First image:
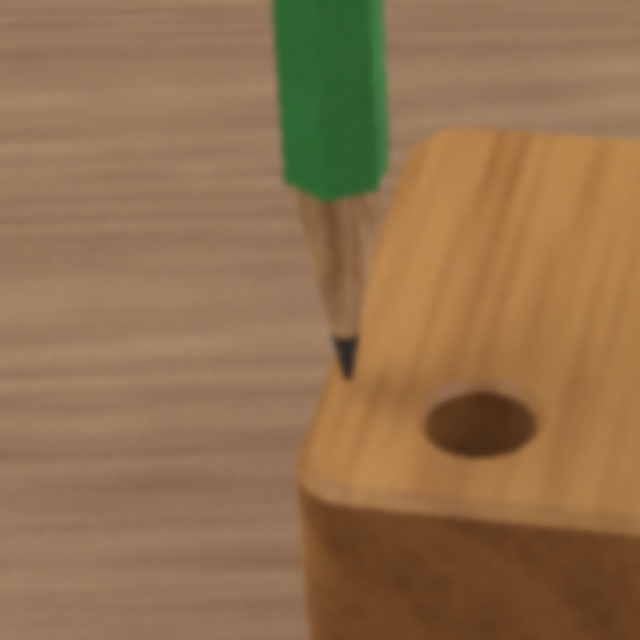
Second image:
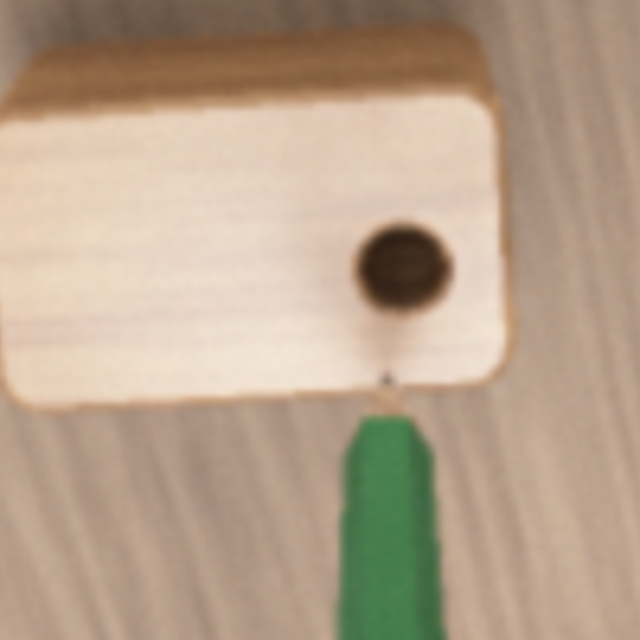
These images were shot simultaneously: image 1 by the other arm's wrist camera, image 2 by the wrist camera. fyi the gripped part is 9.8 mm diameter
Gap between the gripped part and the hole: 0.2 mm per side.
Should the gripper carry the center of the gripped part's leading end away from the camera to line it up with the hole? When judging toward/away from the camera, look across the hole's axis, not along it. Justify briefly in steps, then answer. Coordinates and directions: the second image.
The second image: leading end at (386, 378), hole at (403, 270)
The first image: leading end at (348, 377), hole at (480, 417)
Let g be the gap along the axis, d the offset away from the second image's camera, and s the offset to the right in the second image
s ≈ -2.3 mm
In the second image it looks 12.6 mm out along the axis: 0.31 g + 0.95 d + 0.01 s = 12.6
In the first image it looks 4.0 mm out along the axis: 0.79 g + 0.13 d - 0.6 s = 4.0
Solving: g = 1.2 mm, d = 12.9 mm
Final answer: No
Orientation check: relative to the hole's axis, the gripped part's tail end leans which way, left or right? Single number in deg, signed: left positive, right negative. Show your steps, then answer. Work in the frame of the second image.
Leading end at (386, 378)
50 mm back along its center line: (390, 567)
If it were straight, that would be at (390, 567)
The difference has a component of 0.0 px right
At about 10.53 px/mm, that's 0.0 / 10.53 = 0.0 mm
Its tail end leans asin(0.0 / 50) = 0° that way
Final answer: 0
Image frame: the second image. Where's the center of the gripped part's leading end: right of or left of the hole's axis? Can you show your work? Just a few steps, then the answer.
Leading end at (386, 378), hole at (403, 270)
Gap along the axis ≈ 1.1 mm
Pushed straight in, it lands at (386, 374)
Its miss has a component of 19.3 px left
Scale that way ≈ 8.5 px/mm
Offset = 19.3 / 8.5 = 2.3 mm
Final answer: Left
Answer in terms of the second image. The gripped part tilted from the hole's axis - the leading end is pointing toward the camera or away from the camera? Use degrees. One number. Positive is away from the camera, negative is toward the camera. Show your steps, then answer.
Leading end at (386, 378)
50 mm back along its center line: (390, 567)
If it were straight, that would be at (390, 567)
The difference has a component of 0.0 px toward the camera
At about 9.61 px/mm, that's 0.0 / 9.61 = 0.0 mm
Its tail end leans asin(0.0 / 50) = 0° that way
Final answer: 0
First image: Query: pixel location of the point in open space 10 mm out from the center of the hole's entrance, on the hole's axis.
(479, 328)
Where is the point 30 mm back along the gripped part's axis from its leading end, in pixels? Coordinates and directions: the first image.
(333, 97)
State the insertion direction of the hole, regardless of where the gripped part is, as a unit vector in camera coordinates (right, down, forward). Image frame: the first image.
[0.05, 0.76, 0.65]
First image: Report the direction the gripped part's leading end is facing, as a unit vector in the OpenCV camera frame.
[0.05, 0.76, 0.65]
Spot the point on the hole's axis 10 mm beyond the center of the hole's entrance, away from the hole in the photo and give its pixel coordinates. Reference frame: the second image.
(404, 297)
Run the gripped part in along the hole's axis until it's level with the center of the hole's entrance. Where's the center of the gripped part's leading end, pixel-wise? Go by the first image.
(348, 387)
